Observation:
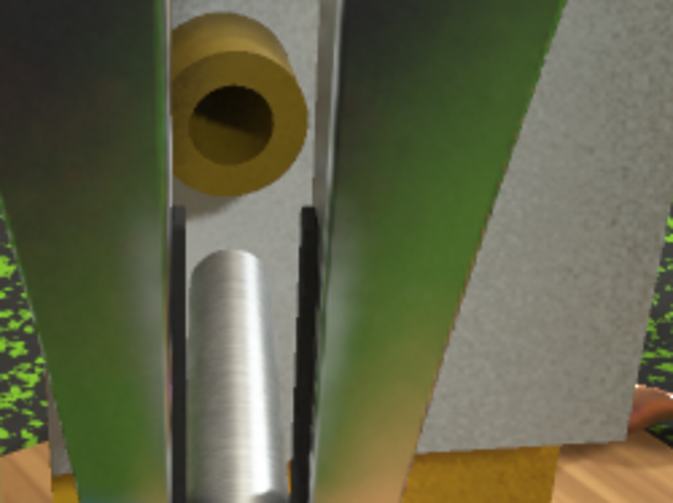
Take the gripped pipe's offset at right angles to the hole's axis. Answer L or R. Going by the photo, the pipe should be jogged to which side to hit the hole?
R

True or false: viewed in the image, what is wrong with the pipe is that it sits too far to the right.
False

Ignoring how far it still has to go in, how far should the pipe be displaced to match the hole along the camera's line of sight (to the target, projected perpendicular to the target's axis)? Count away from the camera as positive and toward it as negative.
-6.9 mm

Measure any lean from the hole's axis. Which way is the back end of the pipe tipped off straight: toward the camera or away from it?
The back end is tipped toward the camera.

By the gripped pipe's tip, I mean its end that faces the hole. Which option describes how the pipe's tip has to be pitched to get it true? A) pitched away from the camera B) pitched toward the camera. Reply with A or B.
B

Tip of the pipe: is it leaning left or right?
Right.
